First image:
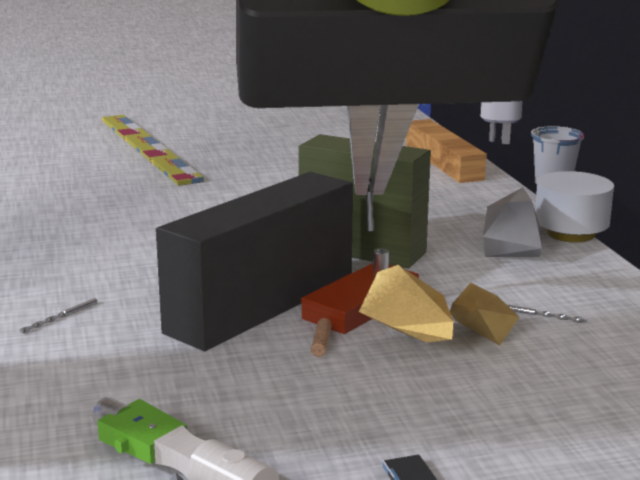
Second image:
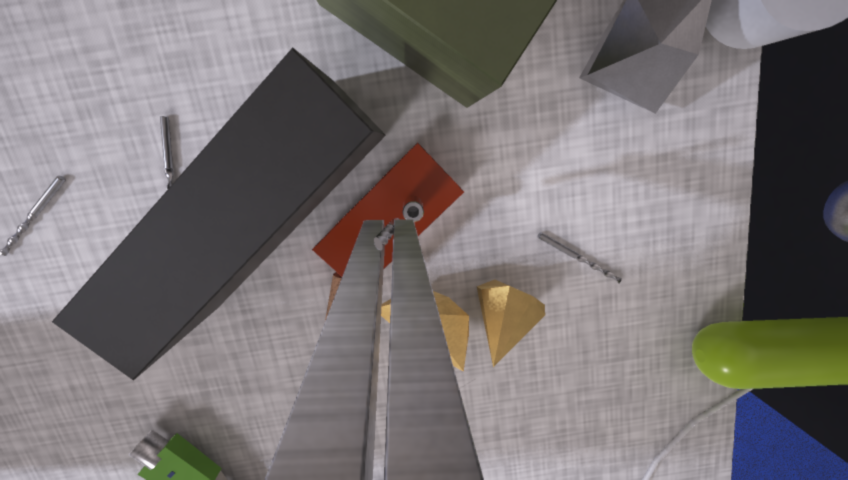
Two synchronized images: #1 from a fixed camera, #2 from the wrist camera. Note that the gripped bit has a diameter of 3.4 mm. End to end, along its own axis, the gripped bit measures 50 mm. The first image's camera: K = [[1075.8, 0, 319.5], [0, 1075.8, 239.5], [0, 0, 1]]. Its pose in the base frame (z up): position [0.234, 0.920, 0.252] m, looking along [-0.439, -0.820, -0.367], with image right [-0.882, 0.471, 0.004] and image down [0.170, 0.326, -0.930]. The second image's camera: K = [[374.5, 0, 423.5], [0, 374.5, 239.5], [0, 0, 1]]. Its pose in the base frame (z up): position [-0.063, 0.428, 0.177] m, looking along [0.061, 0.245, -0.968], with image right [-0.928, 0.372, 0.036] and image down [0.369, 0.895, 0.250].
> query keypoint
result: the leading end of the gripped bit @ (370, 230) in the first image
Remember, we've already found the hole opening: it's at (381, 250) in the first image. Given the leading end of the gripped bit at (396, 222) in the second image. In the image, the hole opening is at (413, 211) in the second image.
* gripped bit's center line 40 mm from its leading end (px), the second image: (383, 237)
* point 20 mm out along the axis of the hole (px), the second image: (413, 222)
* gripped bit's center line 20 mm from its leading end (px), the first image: (369, 194)
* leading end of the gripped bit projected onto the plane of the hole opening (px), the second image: (397, 215)
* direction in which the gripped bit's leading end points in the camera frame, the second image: [0.01, -0.15, 0.99]
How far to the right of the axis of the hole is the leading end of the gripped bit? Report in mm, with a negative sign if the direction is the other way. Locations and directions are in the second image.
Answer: -6.4
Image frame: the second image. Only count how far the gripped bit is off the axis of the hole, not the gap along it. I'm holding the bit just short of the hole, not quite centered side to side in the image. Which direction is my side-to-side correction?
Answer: Rightward.
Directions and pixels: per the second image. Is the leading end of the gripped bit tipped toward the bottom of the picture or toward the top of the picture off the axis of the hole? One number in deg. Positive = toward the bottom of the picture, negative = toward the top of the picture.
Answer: 6
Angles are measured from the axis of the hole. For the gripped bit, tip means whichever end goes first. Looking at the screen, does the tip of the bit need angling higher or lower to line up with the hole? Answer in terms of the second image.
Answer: Higher
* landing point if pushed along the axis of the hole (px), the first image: (370, 252)
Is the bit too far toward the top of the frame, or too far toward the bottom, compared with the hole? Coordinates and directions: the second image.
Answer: Too far toward the bottom
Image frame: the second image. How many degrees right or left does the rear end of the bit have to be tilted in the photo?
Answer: 3° right.
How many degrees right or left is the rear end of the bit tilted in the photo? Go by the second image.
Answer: 3° left.
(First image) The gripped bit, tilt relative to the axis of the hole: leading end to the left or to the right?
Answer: right
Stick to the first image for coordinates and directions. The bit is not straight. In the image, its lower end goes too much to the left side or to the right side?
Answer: right
